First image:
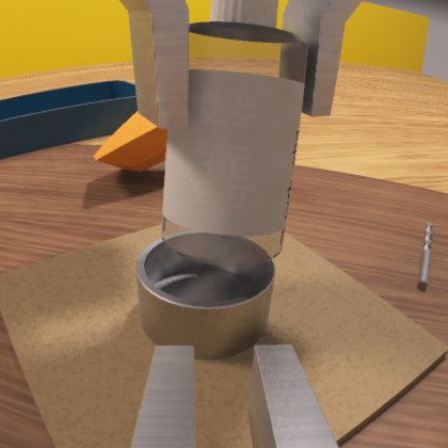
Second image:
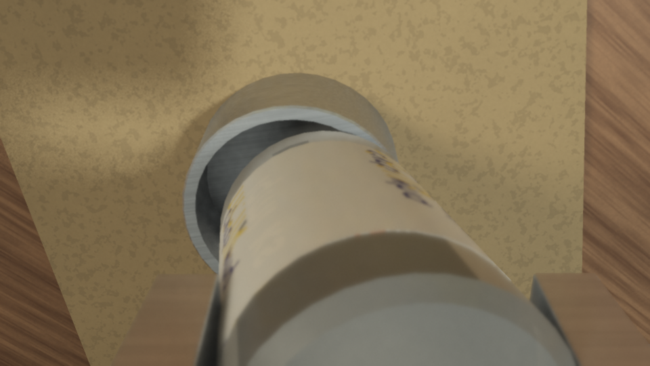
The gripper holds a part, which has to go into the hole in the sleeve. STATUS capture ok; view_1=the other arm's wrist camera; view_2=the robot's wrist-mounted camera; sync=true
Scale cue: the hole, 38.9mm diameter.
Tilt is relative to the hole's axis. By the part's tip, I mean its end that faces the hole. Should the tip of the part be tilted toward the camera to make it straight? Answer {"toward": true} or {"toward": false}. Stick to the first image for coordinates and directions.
{"toward": false}

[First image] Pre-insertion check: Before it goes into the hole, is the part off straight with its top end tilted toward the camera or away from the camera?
Its top end is tilted 12° away from the camera.

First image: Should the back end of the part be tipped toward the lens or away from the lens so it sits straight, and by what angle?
Toward the lens, 12°

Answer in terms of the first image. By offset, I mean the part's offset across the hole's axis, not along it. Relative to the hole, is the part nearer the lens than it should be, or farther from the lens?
Farther

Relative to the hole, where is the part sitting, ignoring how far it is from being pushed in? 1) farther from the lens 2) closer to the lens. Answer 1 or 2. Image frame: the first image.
1

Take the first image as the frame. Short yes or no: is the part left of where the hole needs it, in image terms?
No

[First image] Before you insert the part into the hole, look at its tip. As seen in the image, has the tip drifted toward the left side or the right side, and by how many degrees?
The left side, 3 degrees
